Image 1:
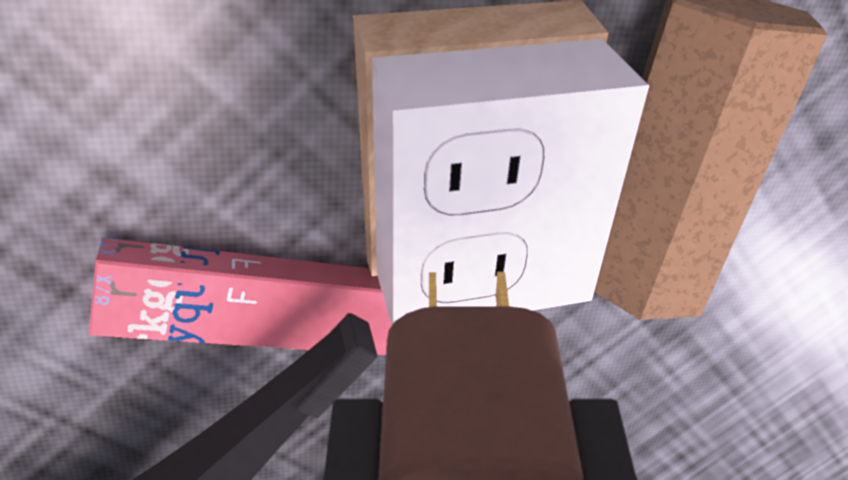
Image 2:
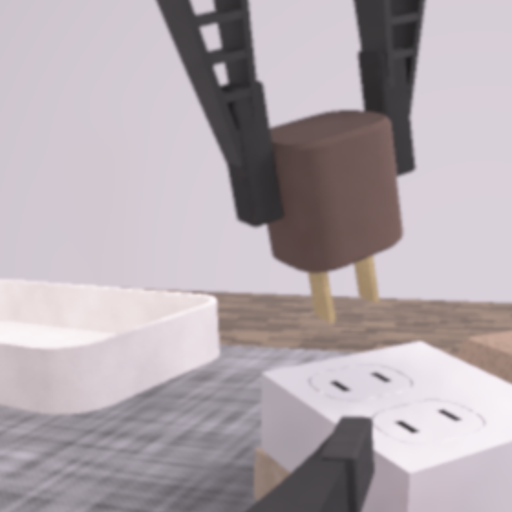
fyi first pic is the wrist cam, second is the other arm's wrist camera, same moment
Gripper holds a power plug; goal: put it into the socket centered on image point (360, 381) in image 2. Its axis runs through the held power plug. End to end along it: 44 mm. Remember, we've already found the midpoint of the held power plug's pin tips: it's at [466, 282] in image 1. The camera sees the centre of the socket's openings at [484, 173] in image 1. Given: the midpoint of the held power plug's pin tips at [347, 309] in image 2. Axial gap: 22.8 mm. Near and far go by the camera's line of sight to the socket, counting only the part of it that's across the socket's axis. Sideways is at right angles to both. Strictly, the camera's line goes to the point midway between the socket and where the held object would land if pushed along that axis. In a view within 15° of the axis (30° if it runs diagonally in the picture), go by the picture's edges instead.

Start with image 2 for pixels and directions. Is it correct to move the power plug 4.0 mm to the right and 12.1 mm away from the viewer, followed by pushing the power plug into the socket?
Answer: No. Swing the power plug's tail end 11 degrees to the right and 9 degrees away from the viewer, pivoting on its tip. Then make that move, and guide it straight in.
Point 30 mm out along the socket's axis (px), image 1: [536, 271]
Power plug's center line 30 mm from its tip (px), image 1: [474, 422]
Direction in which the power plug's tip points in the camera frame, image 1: [0.00, -0.65, 0.76]
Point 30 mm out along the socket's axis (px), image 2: [366, 267]
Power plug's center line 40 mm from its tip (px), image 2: [322, 142]
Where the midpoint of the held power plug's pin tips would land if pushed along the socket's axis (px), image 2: [343, 399]
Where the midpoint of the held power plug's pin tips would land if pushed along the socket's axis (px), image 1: [435, 208]

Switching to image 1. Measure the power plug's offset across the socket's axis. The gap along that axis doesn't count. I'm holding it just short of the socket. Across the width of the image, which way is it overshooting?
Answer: To the left.
